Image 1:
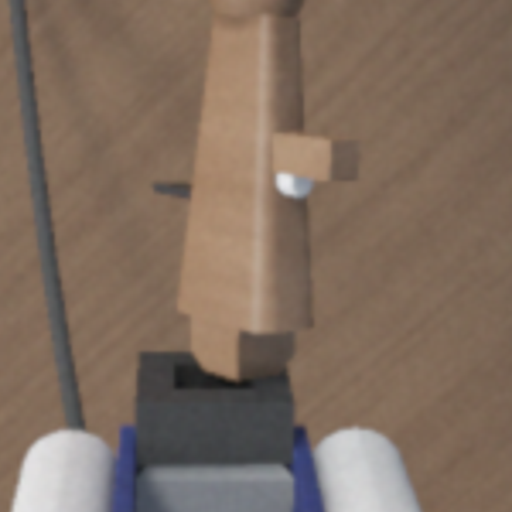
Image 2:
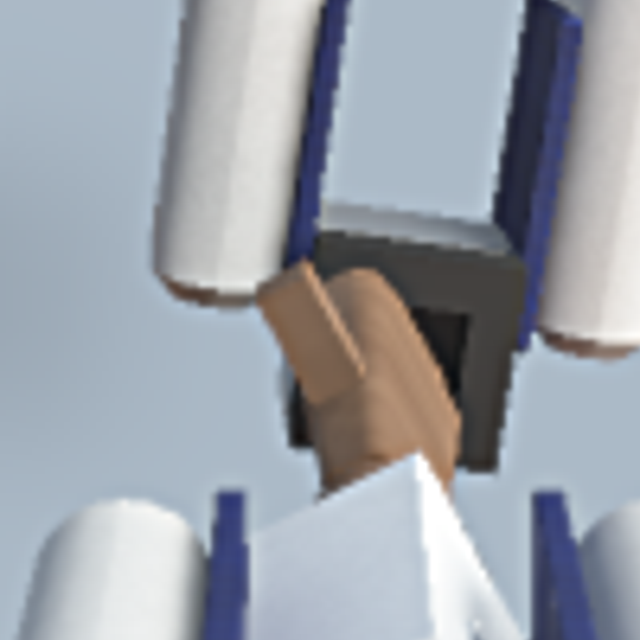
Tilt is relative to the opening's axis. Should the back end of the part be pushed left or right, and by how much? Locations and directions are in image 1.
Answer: Left, 2°

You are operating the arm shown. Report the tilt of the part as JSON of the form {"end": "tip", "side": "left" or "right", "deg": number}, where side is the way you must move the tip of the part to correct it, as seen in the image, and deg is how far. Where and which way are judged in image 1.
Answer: {"end": "tip", "side": "right", "deg": 2}

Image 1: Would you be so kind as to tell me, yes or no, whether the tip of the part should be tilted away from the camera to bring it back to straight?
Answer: Yes

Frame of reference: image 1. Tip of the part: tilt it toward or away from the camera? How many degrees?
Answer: Away, 7°

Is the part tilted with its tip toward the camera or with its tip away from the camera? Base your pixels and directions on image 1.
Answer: It's tilted 7° with its tip toward the camera.

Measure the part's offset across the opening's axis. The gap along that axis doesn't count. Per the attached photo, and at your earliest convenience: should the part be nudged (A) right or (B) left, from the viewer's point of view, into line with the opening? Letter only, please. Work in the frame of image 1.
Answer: B
